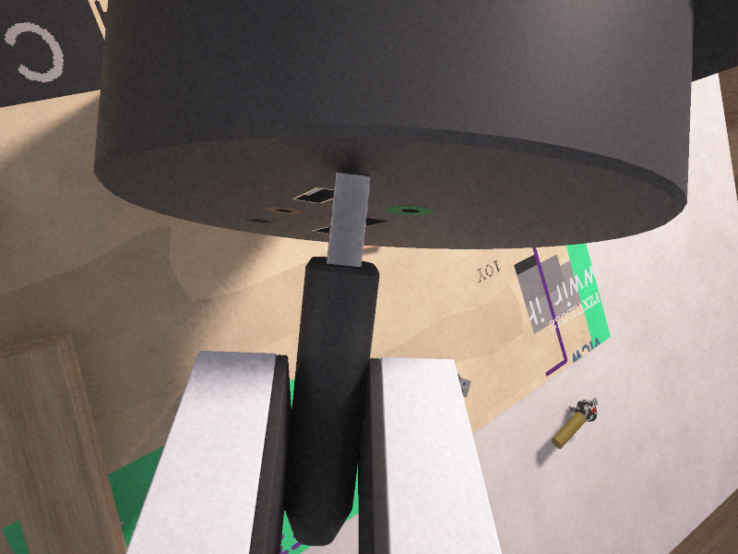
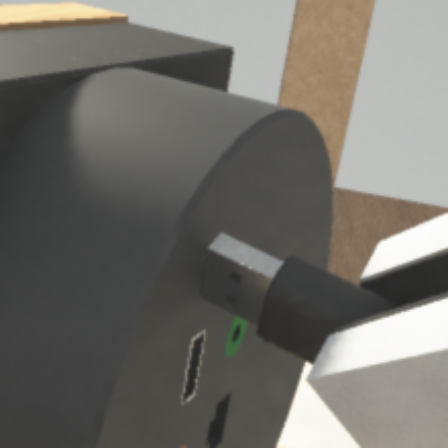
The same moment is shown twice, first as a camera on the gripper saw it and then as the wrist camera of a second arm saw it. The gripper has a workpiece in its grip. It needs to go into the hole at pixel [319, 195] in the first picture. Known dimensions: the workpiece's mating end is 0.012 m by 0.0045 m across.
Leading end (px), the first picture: (352, 176)
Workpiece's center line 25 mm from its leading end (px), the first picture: (333, 352)
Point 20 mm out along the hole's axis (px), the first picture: (311, 306)
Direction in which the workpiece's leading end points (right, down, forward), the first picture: [0.11, -0.99, -0.12]
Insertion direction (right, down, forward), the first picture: [0.06, -1.00, 0.04]
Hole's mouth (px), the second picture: (193, 367)
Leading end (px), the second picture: (209, 265)
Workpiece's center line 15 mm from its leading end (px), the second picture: (290, 304)
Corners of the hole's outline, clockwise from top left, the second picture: (192, 340), (204, 331), (194, 393), (181, 403)
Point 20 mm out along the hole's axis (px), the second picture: (296, 404)
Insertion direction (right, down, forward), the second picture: [-0.90, -0.32, 0.30]
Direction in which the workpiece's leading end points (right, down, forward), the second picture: [-0.87, -0.45, 0.21]
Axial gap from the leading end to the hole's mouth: 1.1 mm
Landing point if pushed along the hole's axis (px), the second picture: (203, 263)
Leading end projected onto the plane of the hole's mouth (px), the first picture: (352, 168)
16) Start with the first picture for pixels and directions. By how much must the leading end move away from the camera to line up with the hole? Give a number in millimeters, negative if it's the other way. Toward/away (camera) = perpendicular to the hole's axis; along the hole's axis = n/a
+20.5
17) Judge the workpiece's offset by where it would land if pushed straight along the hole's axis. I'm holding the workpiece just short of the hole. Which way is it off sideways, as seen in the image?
Right.
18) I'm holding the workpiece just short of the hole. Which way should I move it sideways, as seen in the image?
Left.
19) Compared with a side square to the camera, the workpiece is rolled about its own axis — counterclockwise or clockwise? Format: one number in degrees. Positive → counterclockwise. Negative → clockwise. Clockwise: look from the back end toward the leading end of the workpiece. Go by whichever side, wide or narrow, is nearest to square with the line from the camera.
-1
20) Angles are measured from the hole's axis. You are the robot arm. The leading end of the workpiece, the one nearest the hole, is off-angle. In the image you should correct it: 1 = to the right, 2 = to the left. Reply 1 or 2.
2
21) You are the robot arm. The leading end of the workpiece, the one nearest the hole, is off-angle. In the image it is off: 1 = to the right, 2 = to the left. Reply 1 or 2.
1
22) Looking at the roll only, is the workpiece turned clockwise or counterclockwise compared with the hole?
Counterclockwise
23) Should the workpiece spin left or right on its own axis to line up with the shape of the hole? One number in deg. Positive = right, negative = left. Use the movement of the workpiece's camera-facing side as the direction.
+23
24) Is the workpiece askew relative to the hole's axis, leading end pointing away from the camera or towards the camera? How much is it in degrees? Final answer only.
9° towards
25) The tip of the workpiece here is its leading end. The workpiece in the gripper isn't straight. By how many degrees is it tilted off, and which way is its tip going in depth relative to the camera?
9°, tip toward the camera
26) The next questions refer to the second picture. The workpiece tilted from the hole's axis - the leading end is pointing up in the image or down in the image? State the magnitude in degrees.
8° up
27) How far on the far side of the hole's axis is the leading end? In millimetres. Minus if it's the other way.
-11.7
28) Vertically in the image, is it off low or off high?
High
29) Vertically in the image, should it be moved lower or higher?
Lower
